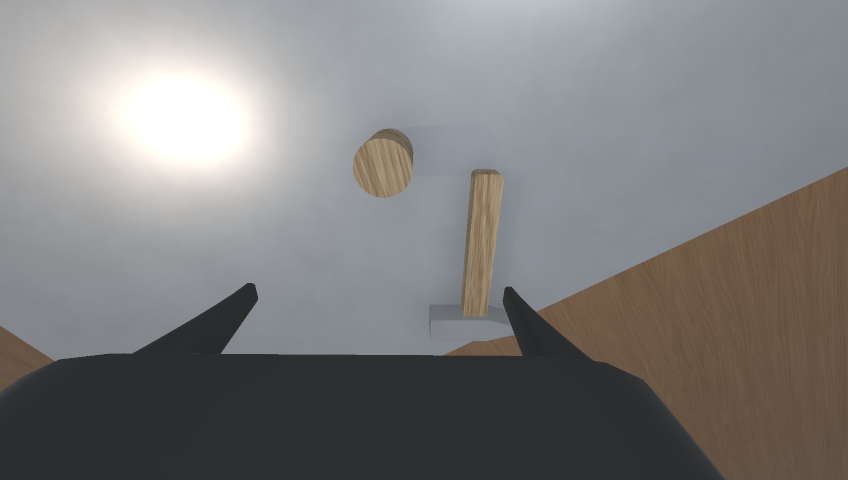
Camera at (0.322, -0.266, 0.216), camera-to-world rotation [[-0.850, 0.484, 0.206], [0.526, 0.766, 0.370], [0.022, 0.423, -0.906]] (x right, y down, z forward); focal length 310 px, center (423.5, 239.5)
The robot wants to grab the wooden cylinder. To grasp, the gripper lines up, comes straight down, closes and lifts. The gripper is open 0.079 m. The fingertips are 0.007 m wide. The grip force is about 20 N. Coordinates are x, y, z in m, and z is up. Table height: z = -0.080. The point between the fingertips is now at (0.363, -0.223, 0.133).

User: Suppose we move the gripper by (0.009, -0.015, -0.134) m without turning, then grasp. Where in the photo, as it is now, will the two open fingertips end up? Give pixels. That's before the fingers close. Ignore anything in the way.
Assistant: (321, 171) and (434, 174)

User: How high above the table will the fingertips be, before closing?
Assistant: 0.079 m

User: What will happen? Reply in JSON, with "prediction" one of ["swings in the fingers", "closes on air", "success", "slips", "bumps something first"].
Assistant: {"prediction": "closes on air"}

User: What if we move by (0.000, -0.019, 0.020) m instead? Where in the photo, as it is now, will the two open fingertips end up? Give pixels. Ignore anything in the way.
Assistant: (160, 284) and (491, 288)

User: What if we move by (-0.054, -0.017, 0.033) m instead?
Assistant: (332, 184) and (796, 195)

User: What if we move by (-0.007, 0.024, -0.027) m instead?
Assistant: (341, 287) and (527, 290)

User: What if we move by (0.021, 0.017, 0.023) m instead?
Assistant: (209, 413) and (485, 413)

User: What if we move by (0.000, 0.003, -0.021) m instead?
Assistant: (288, 266) and (493, 269)

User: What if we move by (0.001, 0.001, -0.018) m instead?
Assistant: (278, 266) and (490, 270)
